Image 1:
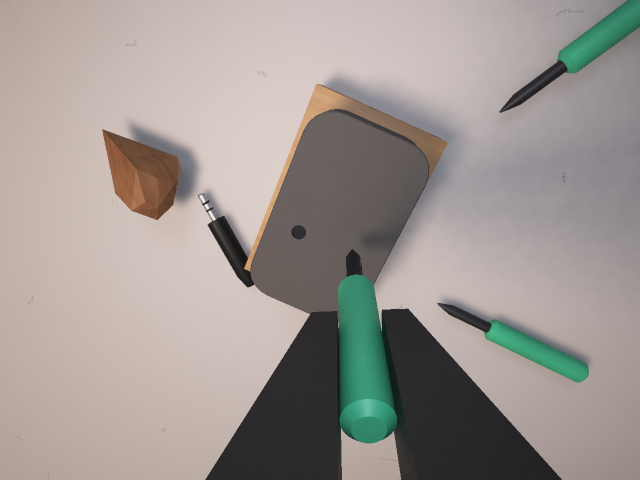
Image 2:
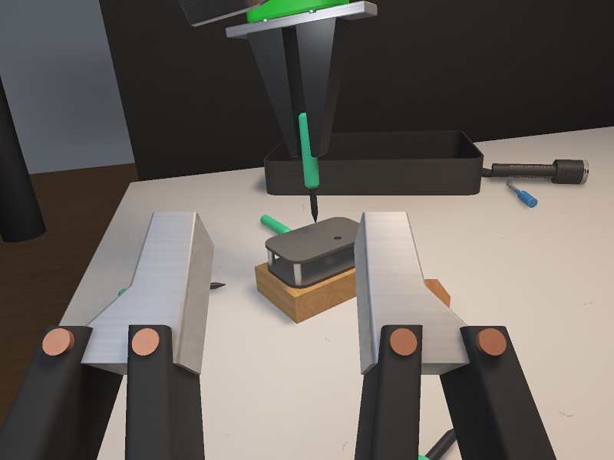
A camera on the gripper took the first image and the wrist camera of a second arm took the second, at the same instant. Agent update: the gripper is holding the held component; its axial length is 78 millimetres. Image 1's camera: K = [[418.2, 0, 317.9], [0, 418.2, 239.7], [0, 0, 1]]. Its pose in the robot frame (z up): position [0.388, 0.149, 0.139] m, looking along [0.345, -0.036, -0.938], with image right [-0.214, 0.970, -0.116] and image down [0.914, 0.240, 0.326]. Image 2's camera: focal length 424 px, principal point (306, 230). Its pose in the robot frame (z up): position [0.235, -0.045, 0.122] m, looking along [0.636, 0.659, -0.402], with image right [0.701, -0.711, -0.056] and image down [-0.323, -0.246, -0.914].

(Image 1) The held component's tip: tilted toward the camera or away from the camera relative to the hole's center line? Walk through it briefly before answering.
If it were straight, the held component would be seen about 21° from end-on
It's seen about 24° from end-on
Its back end leans 24 - 21 = 3° away from the camera, so its tip points toward the camera
=> Toward
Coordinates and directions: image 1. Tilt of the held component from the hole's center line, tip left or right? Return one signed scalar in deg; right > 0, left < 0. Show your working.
Tip at (352, 250)
50 mm back along its center line: (360, 335)
If it were straight, that would be at (343, 323)
The difference has a component of 19.5 px right
At about 4.22 px/mm, that's 19.5 / 4.22 = 4.6 mm
Its back end leans asin(4.6 / 50) = 5° that way, so its tip points left
=> -5
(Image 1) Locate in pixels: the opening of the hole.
(298, 232)
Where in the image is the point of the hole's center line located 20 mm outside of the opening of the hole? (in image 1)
(288, 251)
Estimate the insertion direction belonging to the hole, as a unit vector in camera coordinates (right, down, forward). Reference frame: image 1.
[0.12, -0.33, 0.94]
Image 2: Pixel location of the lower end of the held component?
(315, 222)
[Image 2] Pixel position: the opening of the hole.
(337, 238)
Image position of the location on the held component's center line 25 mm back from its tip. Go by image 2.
(312, 189)
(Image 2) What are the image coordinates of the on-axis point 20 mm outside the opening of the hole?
(336, 211)
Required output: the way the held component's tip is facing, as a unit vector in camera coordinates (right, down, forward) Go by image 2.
[0.09, 0.94, 0.31]
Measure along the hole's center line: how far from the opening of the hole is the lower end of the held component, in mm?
6.9 mm
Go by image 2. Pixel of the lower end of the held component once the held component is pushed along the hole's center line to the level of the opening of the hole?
(316, 231)
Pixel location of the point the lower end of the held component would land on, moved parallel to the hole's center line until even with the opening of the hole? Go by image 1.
(353, 243)
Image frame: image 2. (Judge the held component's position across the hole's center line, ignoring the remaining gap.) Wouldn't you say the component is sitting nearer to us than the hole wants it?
No
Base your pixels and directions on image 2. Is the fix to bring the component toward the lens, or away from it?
Toward the lens, 13.3 mm.
